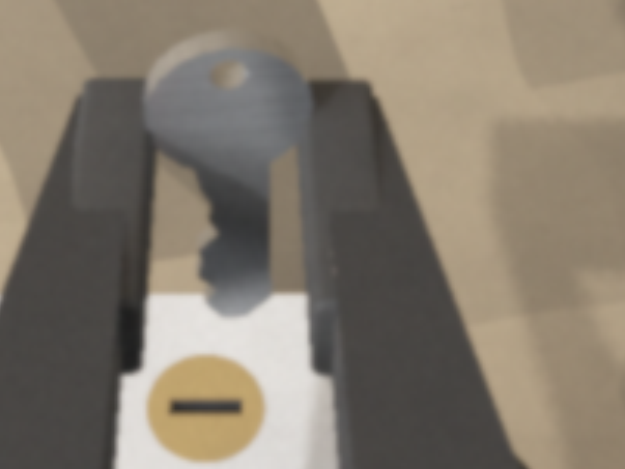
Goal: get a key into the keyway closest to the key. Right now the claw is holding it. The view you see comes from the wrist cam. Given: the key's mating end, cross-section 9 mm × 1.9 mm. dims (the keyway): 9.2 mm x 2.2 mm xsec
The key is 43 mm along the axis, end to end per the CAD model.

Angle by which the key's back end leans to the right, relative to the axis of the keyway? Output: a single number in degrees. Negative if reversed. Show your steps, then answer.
Tip at x=233, y=311
30 mm back along its center line: x=228, y=129
If it were straight, that would be at x=232, y=125
The difference has a component of 3.6 px to the left
At about 9.01 px/mm, that's 3.6 / 9.01 = 0.4 mm
Its back end leans asin(0.4 / 30) = 1° that way, so its tip points to the right
Answer: -1

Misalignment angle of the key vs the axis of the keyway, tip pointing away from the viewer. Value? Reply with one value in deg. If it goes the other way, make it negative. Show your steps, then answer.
Tip at x=233, y=311
30 mm back along its center line: x=228, y=129
If it were straight, that would be at x=232, y=125
The difference has a component of 4.0 px toward the viewer
At about 6.62 px/mm, that's 4.0 / 6.62 = 0.6 mm
Its back end leans asin(0.6 / 30) = 1° that way, so its tip points away from the viewer
Answer: +1

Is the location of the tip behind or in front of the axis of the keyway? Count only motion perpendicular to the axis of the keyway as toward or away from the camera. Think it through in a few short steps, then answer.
Tip at x=233, y=311, keyway at x=205, y=406
Gap along the axis ≈ 15.7 mm
Pushed straight in, it lands at x=234, y=397
Its miss has a component of 9.2 px away from the viewer
Scale that way ≈ 7.26 px/mm
Offset = 9.2 / 7.26 = 1.3 mm
Answer: Behind

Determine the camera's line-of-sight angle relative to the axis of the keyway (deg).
36
